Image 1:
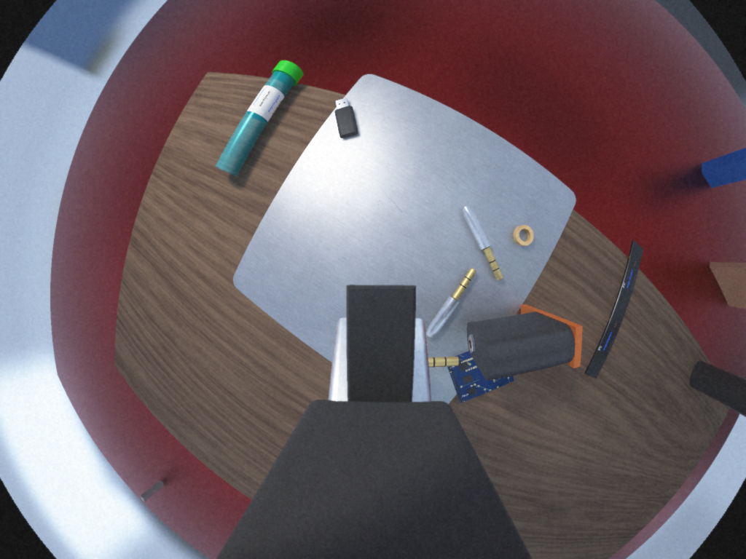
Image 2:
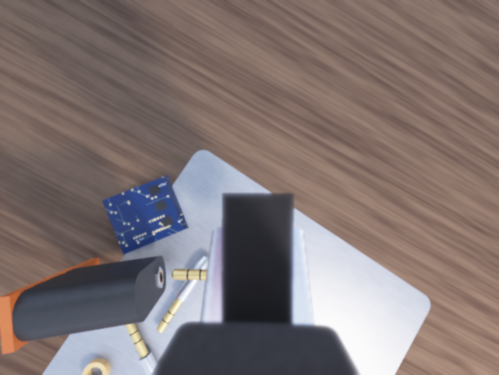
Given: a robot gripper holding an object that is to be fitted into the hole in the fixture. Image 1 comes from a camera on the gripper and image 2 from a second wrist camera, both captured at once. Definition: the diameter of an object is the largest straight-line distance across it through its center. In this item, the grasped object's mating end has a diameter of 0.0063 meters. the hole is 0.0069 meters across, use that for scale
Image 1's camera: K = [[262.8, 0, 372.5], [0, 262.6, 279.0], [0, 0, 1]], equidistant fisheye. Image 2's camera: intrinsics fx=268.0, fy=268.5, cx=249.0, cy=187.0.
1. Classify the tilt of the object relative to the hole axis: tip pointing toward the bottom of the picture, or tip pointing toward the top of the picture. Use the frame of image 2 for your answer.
up
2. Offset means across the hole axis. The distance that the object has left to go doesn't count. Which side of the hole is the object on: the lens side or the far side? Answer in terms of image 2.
the lens side
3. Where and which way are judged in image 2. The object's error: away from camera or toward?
Toward the camera.
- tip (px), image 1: (458, 361)
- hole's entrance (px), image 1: (470, 344)
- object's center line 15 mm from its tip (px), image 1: (436, 362)
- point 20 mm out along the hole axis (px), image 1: (443, 347)
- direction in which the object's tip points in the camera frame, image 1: [1.00, 0.01, -0.03]
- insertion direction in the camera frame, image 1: [0.98, -0.12, -0.16]
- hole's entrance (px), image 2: (161, 276)
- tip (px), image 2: (173, 274)
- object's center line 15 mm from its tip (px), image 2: (197, 274)
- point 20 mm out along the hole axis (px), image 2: (191, 272)
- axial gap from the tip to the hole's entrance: 11.7 mm
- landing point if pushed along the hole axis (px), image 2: (153, 277)
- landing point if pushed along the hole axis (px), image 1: (475, 358)
